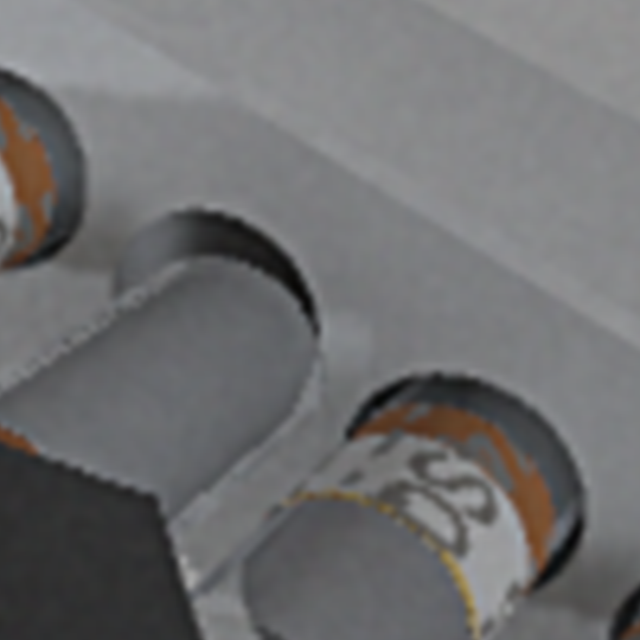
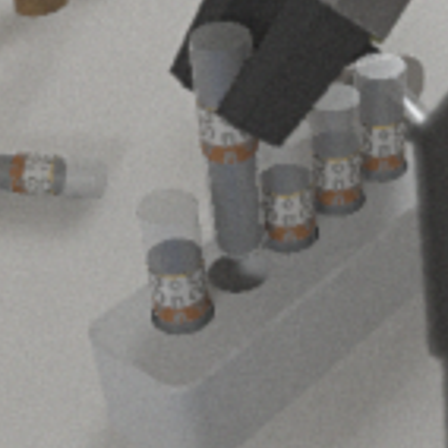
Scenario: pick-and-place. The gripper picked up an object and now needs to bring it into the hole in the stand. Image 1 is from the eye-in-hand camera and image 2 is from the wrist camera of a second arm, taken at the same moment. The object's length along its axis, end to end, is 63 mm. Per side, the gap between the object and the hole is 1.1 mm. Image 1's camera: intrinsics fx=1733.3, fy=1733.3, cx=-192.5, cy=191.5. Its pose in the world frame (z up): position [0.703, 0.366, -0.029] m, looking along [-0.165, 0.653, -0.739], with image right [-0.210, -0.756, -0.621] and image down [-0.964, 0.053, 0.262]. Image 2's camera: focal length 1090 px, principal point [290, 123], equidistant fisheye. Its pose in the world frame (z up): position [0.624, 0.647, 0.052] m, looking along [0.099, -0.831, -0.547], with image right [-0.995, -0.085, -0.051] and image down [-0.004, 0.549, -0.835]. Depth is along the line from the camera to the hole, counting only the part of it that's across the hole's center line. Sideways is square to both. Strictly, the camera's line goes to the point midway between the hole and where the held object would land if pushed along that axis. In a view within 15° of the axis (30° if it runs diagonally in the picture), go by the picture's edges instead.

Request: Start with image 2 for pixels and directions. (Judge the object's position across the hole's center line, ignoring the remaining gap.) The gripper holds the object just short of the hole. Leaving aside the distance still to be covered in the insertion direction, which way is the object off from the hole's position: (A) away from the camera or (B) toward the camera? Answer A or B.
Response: A
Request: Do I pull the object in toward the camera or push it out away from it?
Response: Pull it in toward the camera, 4.3 mm.
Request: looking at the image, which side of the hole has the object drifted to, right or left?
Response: right
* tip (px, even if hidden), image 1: [229, 350]
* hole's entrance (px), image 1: [211, 317]
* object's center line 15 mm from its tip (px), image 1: [126, 428]
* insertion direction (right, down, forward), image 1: [0.62, -0.26, 0.74]
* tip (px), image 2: [239, 244]
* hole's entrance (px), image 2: [238, 272]
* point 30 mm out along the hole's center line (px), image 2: [228, 182]
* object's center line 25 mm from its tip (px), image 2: [232, 168]
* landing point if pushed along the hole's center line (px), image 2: [241, 261]
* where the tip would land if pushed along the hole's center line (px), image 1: [267, 322]
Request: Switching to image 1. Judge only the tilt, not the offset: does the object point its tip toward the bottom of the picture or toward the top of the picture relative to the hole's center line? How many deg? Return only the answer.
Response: 0°
